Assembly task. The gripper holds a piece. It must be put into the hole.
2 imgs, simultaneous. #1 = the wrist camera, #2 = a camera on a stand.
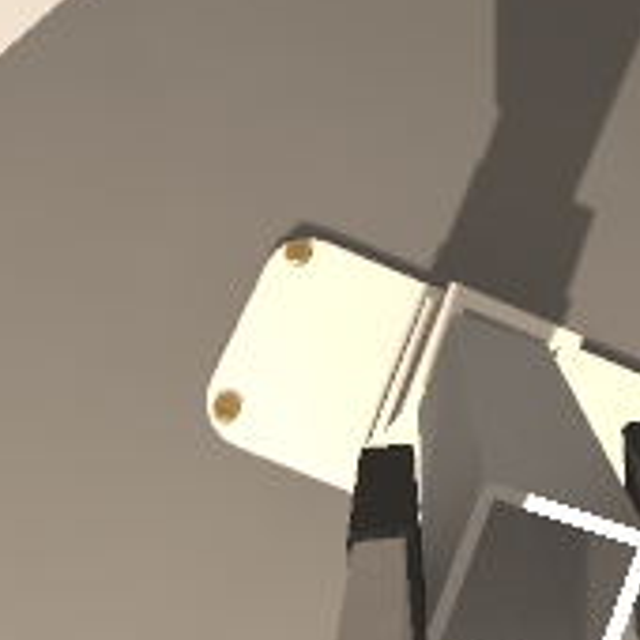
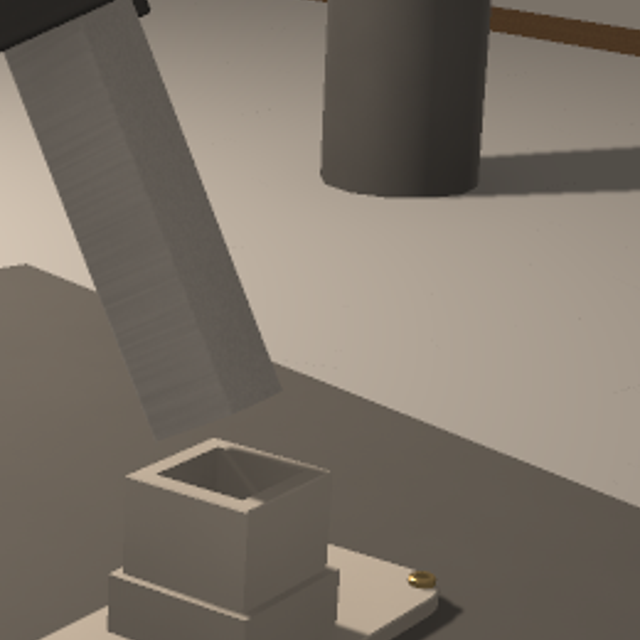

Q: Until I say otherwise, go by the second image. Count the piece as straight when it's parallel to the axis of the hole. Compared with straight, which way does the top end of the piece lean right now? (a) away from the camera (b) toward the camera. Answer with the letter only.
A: a
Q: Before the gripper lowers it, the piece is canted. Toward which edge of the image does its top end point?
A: Left
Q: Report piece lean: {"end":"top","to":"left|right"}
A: {"end":"top","to":"left"}
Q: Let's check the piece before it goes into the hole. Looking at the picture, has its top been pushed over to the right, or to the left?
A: Left
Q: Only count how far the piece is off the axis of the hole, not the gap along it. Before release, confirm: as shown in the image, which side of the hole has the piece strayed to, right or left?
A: Left
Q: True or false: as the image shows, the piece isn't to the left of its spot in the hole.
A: False
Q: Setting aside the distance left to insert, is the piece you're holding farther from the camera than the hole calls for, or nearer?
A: Farther
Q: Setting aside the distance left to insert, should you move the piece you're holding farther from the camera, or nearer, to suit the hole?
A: Nearer
